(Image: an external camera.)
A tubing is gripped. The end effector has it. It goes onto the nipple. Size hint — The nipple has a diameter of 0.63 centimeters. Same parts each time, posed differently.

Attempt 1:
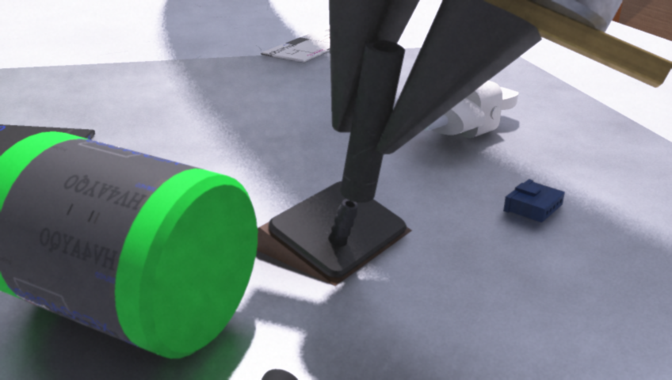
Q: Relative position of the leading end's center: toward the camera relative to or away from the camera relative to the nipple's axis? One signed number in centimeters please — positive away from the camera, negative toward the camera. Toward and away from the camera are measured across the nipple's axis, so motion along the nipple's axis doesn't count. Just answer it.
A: -0.06
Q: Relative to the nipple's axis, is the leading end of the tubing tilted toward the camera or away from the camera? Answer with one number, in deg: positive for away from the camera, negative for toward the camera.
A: -2
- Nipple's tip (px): x=350, y=204

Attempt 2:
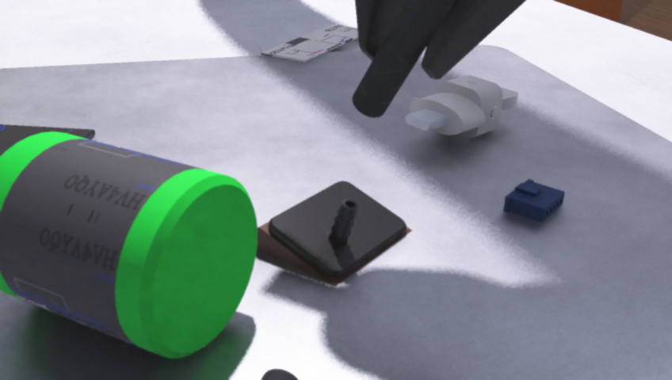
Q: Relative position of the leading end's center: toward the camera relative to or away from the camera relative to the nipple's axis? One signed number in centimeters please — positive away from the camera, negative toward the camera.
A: +0.93
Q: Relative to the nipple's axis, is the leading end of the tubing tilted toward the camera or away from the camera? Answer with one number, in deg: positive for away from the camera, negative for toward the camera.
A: +13
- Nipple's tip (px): x=350, y=204

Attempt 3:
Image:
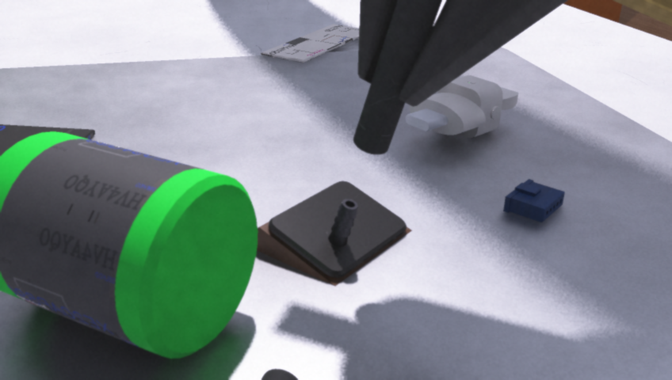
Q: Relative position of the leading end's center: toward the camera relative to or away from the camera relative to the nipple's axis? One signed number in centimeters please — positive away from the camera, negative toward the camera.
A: 0.00
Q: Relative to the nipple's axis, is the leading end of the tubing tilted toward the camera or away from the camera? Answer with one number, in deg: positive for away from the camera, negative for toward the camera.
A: 0
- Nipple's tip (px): x=350, y=204

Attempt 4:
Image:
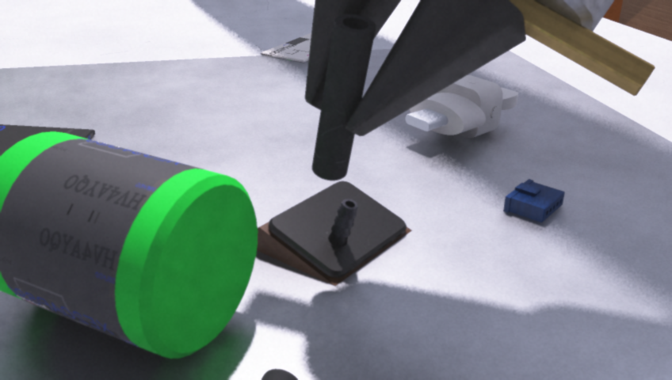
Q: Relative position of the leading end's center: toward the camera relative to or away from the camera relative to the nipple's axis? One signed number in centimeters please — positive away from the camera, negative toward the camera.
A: -0.24
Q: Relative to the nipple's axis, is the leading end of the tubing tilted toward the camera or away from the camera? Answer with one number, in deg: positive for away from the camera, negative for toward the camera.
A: +2
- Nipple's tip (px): x=350, y=204

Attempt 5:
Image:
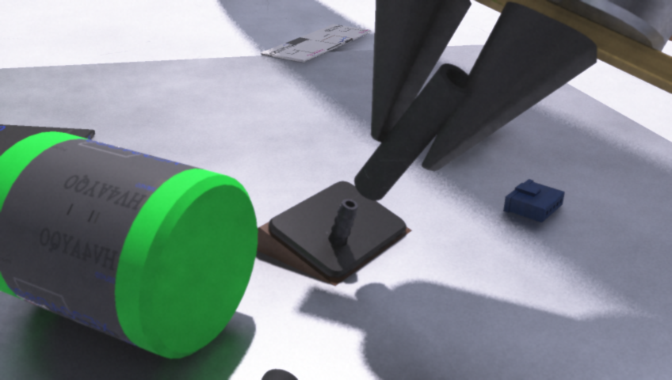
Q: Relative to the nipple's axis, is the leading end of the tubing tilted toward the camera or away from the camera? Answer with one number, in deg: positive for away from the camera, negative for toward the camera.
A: +8
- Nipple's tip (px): x=350, y=204

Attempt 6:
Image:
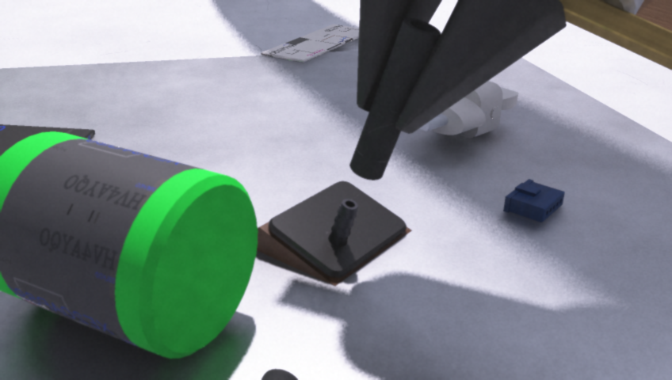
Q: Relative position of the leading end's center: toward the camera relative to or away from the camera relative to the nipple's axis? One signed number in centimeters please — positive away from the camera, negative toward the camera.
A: +0.32
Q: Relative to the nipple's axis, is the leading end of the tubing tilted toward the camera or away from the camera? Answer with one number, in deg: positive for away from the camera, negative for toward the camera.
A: -5
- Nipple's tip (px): x=350, y=204

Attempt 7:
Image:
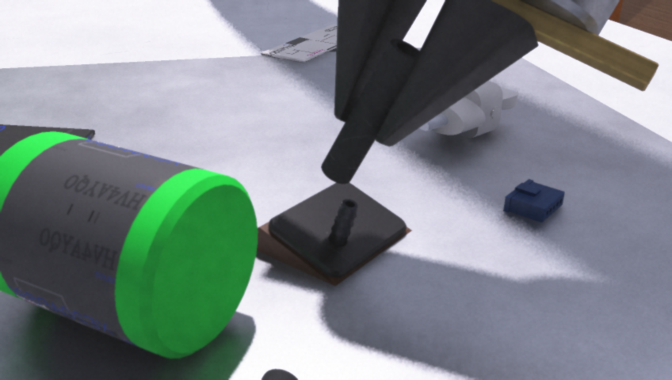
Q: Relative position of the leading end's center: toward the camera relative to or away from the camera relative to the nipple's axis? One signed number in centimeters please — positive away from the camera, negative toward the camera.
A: +0.99
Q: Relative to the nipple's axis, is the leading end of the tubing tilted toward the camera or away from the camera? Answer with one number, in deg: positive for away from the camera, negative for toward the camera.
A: -2
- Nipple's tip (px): x=350, y=204
